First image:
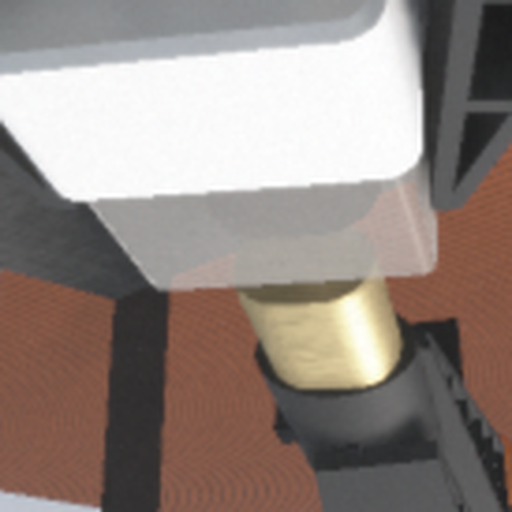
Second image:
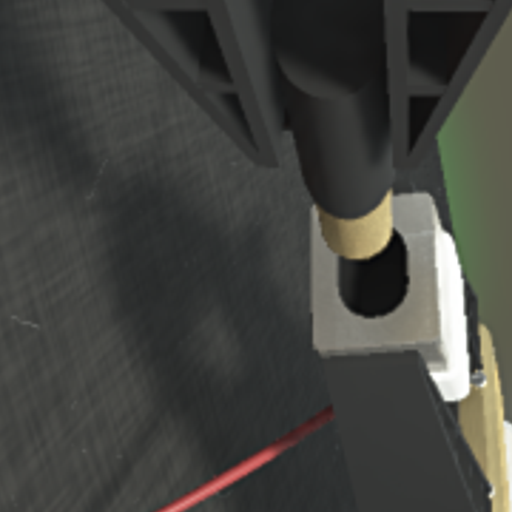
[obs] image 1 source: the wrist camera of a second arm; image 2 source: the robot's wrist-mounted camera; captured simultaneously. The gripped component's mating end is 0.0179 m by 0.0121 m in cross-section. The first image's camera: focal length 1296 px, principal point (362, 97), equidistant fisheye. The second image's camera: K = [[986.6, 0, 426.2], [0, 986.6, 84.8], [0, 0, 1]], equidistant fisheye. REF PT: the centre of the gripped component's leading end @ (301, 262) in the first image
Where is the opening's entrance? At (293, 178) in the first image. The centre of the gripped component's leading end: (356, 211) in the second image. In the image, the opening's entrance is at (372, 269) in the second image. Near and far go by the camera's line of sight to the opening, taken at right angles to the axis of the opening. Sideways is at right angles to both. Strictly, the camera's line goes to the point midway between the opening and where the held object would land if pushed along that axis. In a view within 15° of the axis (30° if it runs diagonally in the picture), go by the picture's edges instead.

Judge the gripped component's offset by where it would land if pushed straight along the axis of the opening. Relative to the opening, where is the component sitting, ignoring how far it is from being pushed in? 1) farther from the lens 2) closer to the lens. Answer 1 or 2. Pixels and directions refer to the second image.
1

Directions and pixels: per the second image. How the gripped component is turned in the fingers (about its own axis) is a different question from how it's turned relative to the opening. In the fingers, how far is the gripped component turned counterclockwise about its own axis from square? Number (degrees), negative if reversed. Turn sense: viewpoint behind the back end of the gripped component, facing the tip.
4

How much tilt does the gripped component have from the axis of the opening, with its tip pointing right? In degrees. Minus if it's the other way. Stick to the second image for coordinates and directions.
-7
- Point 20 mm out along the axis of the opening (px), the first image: (328, 254)
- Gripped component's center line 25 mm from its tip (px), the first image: (338, 355)
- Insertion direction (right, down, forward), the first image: [-0.16, -0.51, -0.85]
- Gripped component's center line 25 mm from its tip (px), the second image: (347, 144)
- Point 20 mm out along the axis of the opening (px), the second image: (352, 230)
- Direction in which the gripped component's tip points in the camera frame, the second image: [-0.01, 0.51, 0.86]
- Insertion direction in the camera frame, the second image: [0.12, 0.50, 0.86]
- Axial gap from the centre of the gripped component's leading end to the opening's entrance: 20.2 mm
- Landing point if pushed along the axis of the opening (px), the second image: (375, 252)
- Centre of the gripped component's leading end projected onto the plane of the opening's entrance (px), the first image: (263, 186)
